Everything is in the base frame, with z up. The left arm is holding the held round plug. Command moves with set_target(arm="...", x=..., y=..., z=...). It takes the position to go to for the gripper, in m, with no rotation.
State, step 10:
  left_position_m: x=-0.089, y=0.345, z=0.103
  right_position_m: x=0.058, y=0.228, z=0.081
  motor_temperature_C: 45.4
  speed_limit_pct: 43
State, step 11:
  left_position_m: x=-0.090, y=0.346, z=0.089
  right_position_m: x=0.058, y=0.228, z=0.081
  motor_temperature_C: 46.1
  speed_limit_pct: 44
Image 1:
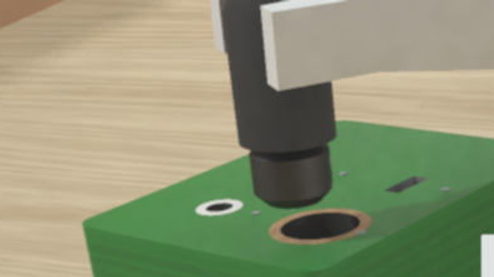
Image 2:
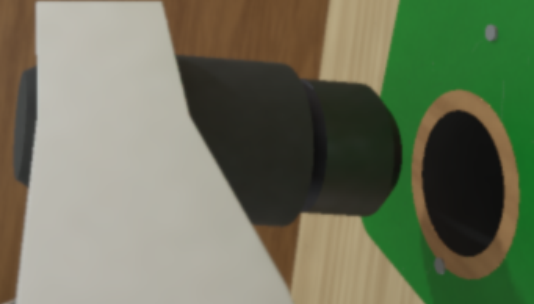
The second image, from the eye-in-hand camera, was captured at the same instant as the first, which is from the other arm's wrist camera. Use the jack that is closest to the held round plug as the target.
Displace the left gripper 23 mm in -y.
set_target(arm="left", x=-0.090, y=0.323, z=0.089)
